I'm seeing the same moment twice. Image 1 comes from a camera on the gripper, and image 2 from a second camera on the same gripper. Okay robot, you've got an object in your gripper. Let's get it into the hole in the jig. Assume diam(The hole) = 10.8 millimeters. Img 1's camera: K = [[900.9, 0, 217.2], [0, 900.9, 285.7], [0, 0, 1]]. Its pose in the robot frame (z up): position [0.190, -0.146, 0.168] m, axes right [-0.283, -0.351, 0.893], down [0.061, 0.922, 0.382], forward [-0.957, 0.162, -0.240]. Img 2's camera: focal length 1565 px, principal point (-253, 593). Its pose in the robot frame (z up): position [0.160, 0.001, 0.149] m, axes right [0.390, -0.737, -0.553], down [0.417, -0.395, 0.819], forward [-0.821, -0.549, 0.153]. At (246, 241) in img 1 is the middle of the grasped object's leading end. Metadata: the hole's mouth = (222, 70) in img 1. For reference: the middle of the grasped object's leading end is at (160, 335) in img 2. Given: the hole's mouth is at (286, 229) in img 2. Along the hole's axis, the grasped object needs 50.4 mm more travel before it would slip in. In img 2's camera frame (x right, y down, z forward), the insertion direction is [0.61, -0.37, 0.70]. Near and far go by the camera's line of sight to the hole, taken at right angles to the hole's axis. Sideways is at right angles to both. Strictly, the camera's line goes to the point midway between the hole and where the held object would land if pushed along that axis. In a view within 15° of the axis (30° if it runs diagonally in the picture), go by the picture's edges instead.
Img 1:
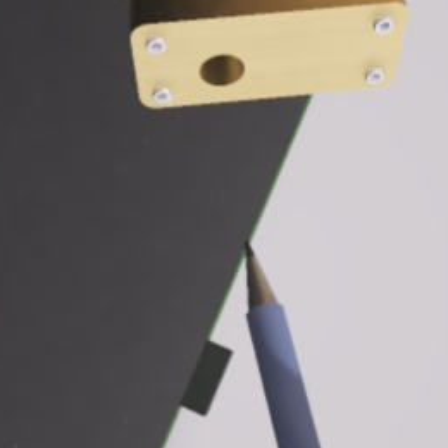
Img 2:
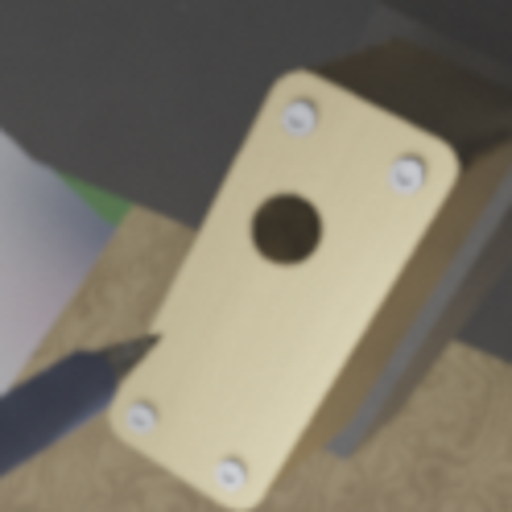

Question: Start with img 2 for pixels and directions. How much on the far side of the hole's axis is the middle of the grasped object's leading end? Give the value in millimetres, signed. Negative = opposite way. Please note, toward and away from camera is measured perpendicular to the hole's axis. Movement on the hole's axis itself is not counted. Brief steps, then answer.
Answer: Img 2: leading end at (160, 335), hole at (286, 229)
Img 1: leading end at (246, 241), hole at (222, 70)
Let g be the gap along the axis, d the offset away from img 2's camera, and s the offset downward in img 2
s ≈ 3.9 mm
In img 2 it looks 17.8 mm out along the axis: 0.39 g + 0.92 d - 0.02 s = 17.8
In img 1 it looks 34.3 mm out along the axis: 0.74 g + 0.39 d - 0.55 s = 34.3
Solving: g = 50.2 mm, d = -1.9 mm
So: -1.9
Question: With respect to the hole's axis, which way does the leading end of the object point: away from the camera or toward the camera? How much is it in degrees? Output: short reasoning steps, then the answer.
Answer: Leading end at (160, 335)
30 mm back along its center line: (20, 423)
If it were straight, that would be at (40, 405)
The difference has a component of 27.6 px away from the camera
At about 7.94 px/mm, that's 27.6 / 7.94 = 3.5 mm
Its rear end leans asin(3.5 / 30) = 7° that way, so its leading end points toward the camera
So: Toward, 7°
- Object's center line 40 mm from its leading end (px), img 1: (293, 426)
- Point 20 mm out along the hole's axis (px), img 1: (230, 137)
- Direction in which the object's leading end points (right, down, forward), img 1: [-0.20, -0.87, 0.44]
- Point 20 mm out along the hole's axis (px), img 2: (230, 260)
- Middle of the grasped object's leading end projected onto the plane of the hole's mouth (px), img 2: (311, 246)
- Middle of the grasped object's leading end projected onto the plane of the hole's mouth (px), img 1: (223, 57)
